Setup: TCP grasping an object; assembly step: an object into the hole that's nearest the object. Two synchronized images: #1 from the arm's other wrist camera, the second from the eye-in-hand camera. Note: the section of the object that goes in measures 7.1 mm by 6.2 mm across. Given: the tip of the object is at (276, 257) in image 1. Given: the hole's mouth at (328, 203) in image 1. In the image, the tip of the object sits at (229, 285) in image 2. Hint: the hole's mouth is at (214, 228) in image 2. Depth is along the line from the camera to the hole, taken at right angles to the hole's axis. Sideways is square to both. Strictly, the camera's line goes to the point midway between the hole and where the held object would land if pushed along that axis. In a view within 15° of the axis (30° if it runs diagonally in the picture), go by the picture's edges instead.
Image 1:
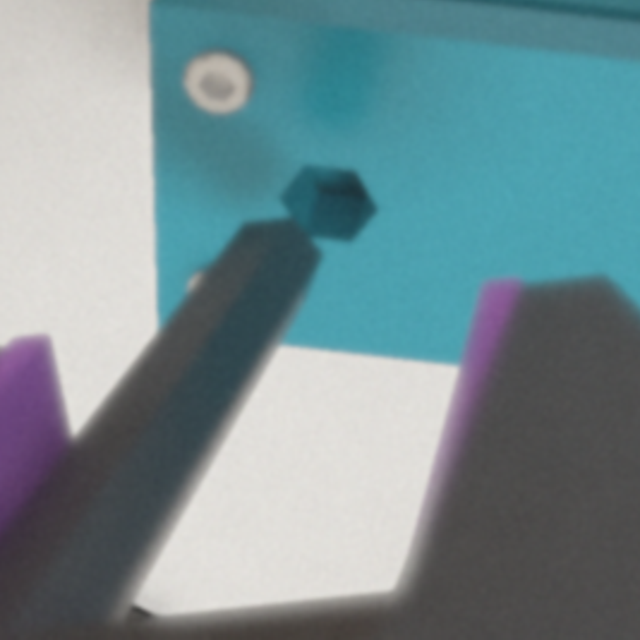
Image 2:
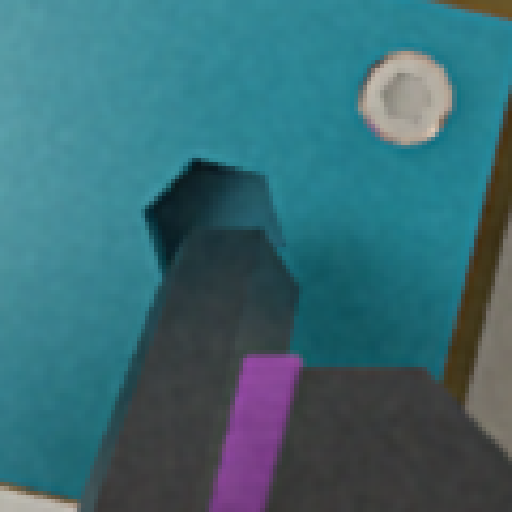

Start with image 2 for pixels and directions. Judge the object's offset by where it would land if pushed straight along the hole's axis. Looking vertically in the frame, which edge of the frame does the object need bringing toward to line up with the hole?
The top edge
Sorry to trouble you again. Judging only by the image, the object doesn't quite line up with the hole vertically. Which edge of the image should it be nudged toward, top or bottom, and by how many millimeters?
Top, 2 mm
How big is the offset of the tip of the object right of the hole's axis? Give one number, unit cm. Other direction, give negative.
0.1
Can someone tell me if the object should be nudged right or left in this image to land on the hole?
It should be nudged left.
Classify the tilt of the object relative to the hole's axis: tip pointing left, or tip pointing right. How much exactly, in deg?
3° right
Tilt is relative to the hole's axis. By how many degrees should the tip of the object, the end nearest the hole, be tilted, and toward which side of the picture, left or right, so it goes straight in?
3° to the left
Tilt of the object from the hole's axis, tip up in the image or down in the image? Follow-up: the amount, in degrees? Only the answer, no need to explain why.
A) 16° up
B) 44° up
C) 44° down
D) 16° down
A
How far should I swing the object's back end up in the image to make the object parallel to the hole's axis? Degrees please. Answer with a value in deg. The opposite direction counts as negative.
16
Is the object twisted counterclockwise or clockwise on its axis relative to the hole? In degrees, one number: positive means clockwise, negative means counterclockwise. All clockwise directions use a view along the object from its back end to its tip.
-15
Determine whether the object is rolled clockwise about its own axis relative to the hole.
No
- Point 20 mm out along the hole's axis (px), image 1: (271, 367)
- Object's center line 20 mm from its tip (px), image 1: (201, 369)
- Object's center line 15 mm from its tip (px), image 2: (198, 401)
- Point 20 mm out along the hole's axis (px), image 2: (194, 243)
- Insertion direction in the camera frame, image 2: [-0.03, 0.06, 1.00]
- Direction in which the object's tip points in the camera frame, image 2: [0.02, -0.21, 0.98]
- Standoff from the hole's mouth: 1.1 cm
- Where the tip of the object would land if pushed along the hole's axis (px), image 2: (236, 273)
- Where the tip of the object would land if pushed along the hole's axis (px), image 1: (307, 178)
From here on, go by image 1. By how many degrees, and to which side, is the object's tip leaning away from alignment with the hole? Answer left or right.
5 degrees, right
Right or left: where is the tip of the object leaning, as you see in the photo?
right
